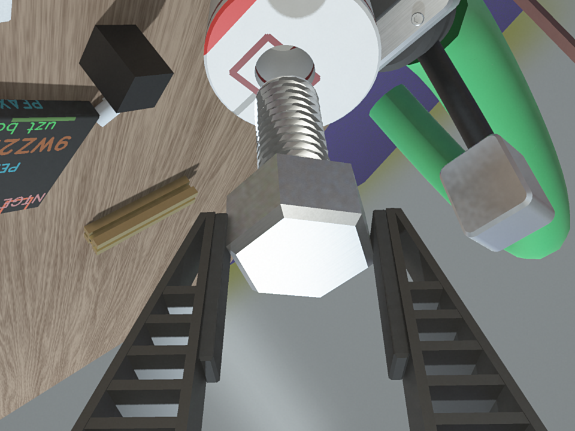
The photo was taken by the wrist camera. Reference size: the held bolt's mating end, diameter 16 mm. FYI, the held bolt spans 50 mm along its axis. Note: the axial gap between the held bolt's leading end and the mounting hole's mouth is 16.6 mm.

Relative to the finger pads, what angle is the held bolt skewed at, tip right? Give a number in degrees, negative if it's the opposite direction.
-3.8
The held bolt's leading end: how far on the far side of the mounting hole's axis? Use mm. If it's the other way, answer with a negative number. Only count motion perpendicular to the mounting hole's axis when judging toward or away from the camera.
-2.6
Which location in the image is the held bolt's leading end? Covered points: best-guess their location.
(286,101)
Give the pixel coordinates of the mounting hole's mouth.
(284,72)
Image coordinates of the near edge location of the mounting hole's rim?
(283,44)
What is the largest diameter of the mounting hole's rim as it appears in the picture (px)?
61
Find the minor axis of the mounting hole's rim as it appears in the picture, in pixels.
52
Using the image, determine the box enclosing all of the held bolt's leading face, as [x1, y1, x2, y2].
[256, 75, 315, 124]
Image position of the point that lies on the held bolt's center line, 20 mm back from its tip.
(292,154)
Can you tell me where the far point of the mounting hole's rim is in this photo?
(286,97)
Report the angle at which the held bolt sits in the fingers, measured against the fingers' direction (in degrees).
3.8
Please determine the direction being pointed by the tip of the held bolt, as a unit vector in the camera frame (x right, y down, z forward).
[-0.07, -0.73, 0.68]
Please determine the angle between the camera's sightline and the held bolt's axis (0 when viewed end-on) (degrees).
35.7
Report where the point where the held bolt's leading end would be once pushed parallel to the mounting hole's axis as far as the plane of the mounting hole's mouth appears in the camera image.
(284,63)
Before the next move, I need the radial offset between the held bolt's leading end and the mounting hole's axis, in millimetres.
2.6
